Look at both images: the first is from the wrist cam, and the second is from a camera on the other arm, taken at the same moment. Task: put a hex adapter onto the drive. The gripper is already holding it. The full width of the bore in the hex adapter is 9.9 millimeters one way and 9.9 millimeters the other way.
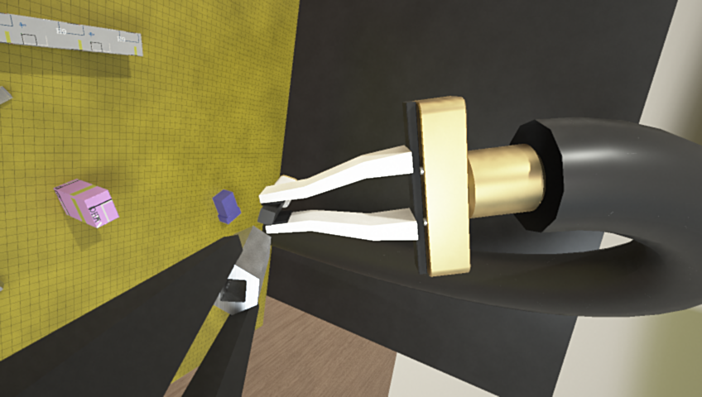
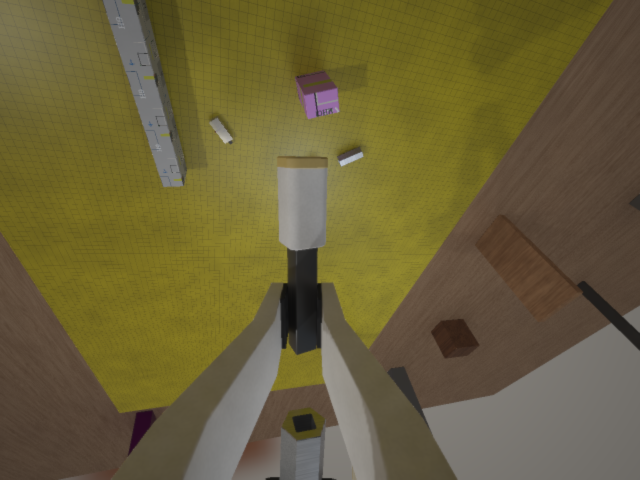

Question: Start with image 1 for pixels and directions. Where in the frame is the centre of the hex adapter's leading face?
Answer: (252, 245)
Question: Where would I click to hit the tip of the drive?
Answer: (266, 217)
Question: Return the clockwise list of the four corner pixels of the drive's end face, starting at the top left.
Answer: (260, 208), (275, 213), (271, 226), (257, 221)
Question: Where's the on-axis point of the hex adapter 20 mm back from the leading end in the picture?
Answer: (245, 260)
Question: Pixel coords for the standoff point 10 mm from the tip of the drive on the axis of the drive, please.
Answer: (262, 222)
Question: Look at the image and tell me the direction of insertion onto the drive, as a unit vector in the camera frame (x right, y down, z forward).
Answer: [0.01, -0.30, 0.96]
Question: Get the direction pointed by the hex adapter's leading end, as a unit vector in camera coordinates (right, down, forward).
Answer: [-0.11, -0.25, 0.96]
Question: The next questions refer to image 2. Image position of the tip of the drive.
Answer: (302, 345)
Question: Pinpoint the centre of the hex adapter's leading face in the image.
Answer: (304, 422)
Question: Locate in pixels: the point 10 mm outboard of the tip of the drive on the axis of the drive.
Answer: (302, 364)
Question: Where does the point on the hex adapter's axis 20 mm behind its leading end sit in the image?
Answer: (302, 459)
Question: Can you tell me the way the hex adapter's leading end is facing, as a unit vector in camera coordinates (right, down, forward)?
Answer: [0.05, -0.99, -0.16]
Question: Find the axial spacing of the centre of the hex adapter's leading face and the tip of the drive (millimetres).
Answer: 41.0 mm
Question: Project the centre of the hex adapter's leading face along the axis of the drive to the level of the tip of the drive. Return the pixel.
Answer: (304, 348)
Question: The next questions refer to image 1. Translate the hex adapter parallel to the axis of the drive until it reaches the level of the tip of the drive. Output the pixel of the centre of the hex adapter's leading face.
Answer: (269, 218)
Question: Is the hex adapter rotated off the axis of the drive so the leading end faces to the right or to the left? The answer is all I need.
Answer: left
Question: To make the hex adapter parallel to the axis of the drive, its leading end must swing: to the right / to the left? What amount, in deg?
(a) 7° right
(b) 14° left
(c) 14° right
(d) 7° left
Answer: a
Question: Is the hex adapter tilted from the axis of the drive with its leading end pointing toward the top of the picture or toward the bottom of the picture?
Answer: down
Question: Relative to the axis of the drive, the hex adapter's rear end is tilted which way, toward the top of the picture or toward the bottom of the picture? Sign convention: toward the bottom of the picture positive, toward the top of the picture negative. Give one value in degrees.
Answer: -3
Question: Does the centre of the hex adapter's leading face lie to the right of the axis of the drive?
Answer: yes
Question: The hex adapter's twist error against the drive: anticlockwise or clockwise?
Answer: The twist error is anticlockwise.
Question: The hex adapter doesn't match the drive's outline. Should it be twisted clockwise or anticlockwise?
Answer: clockwise
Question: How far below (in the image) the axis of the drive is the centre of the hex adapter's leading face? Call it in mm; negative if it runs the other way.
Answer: 0.7
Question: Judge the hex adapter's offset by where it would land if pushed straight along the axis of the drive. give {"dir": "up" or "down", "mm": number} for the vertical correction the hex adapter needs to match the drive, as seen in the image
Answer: {"dir": "up", "mm": 0.7}
